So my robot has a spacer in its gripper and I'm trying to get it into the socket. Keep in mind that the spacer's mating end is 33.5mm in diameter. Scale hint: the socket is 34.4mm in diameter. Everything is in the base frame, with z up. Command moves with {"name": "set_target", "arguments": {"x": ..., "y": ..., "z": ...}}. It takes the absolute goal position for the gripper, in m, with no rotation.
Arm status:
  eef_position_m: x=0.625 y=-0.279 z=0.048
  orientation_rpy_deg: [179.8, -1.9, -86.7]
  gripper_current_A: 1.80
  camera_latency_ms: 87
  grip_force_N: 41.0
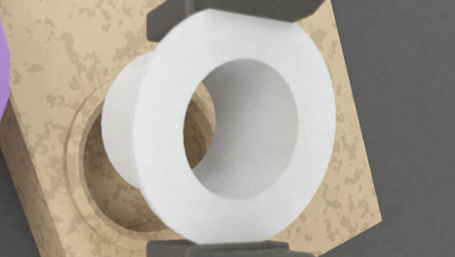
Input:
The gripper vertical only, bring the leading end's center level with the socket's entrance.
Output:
{"name": "set_target", "arguments": {"x": 0.625, "y": -0.279, "z": 0.043}}

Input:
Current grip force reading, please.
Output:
41.0 N
